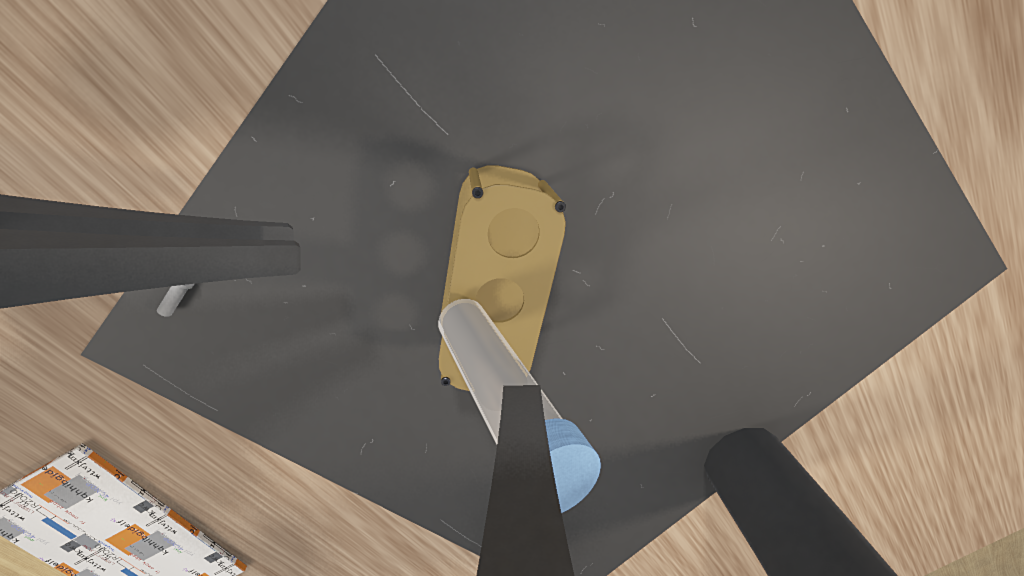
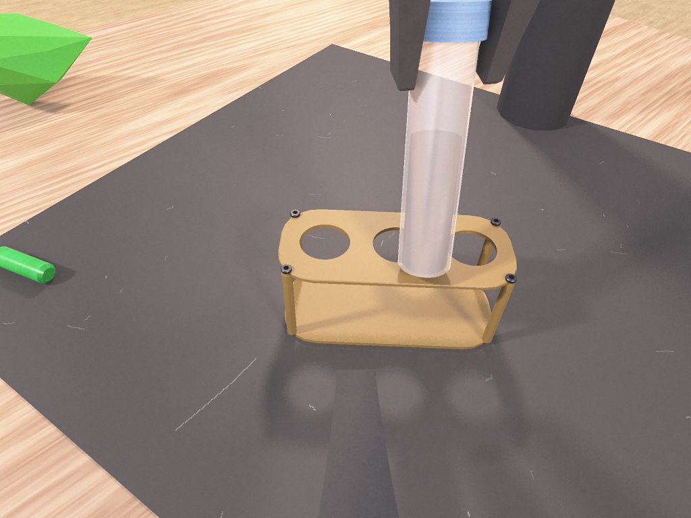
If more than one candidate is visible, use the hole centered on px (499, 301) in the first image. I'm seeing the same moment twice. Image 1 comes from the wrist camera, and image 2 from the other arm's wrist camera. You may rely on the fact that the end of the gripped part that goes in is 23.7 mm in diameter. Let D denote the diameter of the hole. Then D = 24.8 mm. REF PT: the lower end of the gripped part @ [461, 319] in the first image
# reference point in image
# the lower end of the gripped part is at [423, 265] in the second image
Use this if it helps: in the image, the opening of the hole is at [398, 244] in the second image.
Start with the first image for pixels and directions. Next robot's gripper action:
Tilt the gripped part's back end 15° left and 2° to the near side, pivoting on its tip. Shift the gripped part 20.0 mm right and 5.3 mm to the near side. Then guide it straight in.
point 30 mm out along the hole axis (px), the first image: [506, 330]
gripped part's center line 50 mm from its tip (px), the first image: [495, 376]
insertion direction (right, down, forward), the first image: [-0.12, -0.41, 0.90]
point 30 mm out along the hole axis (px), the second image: [404, 196]
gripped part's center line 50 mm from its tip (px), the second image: [434, 159]
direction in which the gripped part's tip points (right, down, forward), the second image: [0.00, 0.86, 0.51]
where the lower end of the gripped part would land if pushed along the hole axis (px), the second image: [422, 272]
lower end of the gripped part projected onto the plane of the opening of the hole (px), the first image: [461, 315]
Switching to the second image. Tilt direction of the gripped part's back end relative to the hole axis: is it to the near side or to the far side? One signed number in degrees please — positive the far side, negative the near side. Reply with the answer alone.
14
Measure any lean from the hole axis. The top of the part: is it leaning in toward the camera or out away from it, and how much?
Out away from the camera, 14 degrees
